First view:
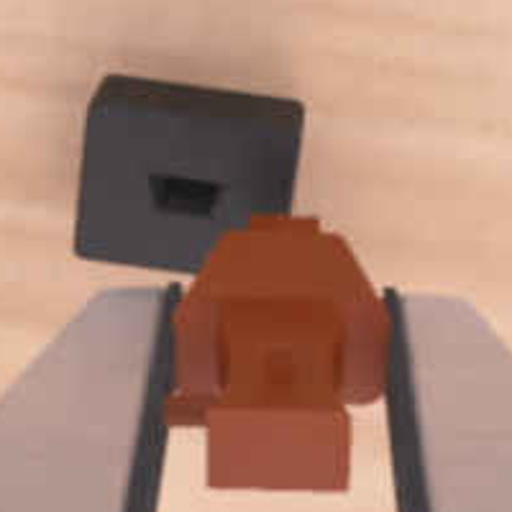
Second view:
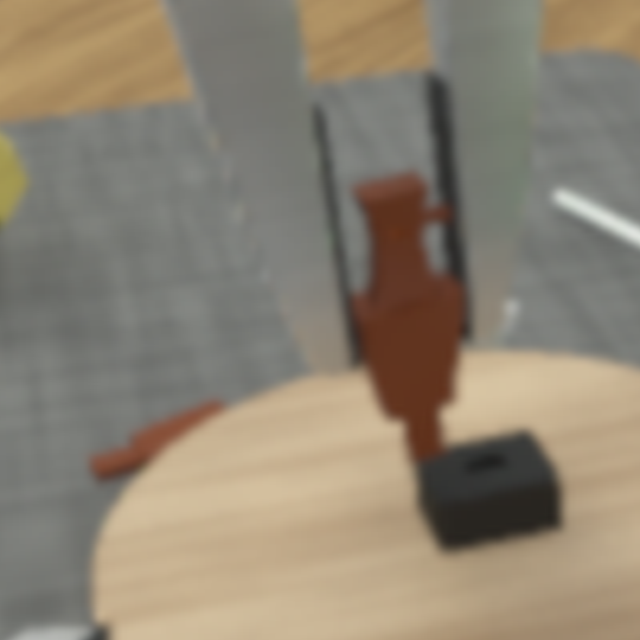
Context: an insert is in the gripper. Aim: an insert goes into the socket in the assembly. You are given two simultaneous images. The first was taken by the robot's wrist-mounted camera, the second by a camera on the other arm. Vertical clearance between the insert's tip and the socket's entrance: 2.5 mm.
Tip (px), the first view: [283, 229]
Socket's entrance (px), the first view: [184, 196]
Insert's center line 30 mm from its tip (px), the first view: [279, 410]
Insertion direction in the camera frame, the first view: [0.07, -0.35, 0.93]
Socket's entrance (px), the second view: [485, 462]
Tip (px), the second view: [423, 454]
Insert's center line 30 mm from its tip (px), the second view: [395, 228]
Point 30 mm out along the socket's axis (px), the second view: [472, 238]
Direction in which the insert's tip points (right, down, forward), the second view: [0.07, 0.79, 0.60]
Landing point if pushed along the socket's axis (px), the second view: [425, 472]
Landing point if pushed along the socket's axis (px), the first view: [285, 217]
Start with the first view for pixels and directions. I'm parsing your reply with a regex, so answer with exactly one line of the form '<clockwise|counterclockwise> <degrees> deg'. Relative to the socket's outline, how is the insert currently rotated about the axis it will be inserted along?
counterclockwise 7 deg
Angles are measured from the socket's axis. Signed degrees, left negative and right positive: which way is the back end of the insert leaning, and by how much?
+2°
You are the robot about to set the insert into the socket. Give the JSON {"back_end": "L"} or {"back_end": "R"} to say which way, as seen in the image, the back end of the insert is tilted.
{"back_end": "R"}
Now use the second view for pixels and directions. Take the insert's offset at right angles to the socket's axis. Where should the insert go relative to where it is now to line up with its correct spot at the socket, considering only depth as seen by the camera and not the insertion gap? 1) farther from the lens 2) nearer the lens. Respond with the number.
1
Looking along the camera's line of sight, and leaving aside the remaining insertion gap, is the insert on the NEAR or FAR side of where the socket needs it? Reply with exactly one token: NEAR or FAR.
NEAR
